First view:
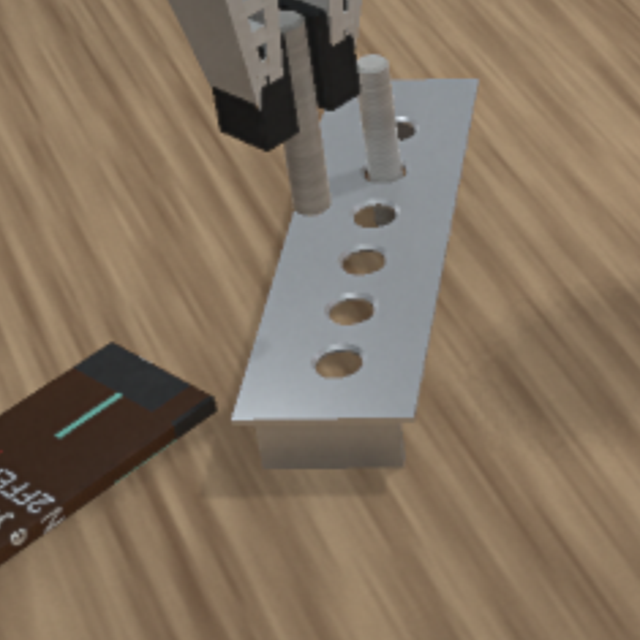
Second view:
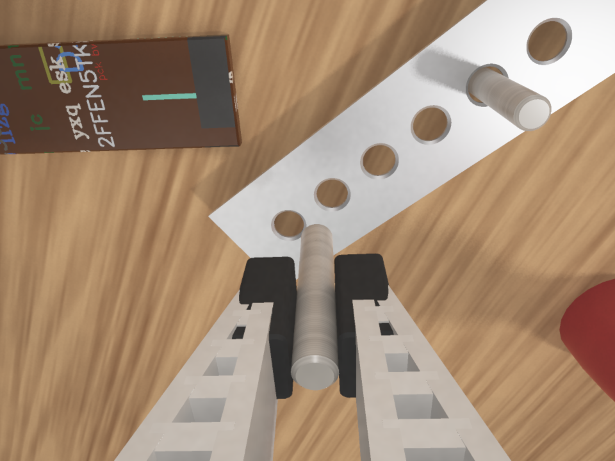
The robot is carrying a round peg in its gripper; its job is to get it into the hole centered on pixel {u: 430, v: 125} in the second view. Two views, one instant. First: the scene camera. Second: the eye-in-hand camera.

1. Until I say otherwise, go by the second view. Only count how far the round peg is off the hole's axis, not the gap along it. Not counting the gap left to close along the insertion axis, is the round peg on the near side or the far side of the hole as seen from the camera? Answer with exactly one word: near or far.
far

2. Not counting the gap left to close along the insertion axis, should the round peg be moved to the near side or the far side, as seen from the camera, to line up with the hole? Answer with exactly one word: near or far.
near

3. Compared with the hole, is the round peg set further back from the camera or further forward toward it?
Further back

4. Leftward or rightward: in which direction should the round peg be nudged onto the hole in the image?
Rightward
